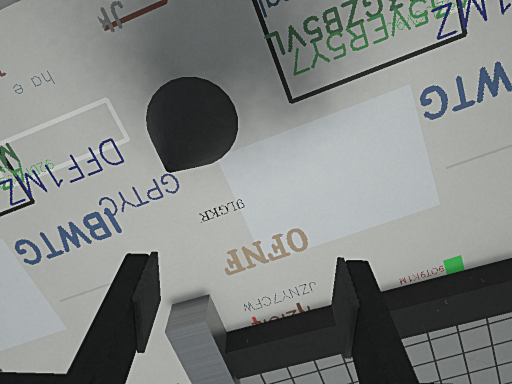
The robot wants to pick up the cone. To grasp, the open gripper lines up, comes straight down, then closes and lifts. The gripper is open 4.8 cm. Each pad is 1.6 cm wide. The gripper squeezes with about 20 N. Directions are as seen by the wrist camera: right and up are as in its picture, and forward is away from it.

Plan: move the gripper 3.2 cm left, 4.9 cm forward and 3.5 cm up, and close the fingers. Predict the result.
It's held firmly, and lifts cleanly.

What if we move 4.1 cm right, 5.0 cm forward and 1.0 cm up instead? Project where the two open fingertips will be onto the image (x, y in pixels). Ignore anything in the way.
[294, 225] and [417, 229]

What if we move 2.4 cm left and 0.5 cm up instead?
[72, 258] and [247, 263]
